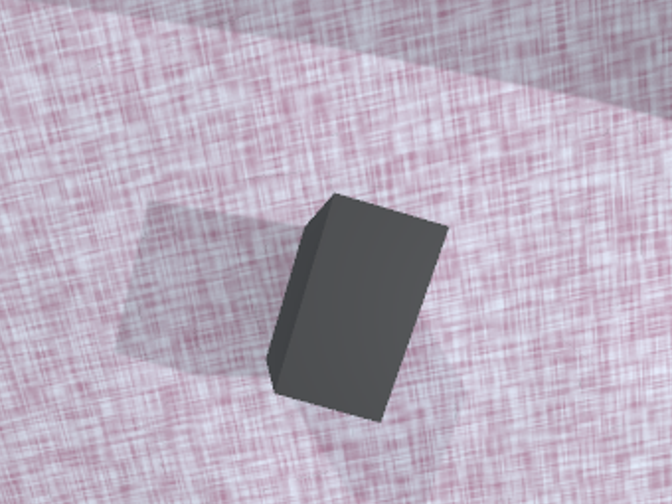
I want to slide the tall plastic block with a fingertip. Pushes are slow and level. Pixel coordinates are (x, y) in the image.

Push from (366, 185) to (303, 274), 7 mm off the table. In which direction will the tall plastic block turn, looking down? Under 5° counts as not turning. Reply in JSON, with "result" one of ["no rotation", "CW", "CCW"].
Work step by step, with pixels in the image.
In the image, it goes mostly down.
The center of mass is at (336, 308). Projected to the push's height, it's at (323, 305).
The push's line passes left of the center of mass.
Pushing down, left of the center of mass, turns it counterclockwise.
Answer: {"result": "CCW"}
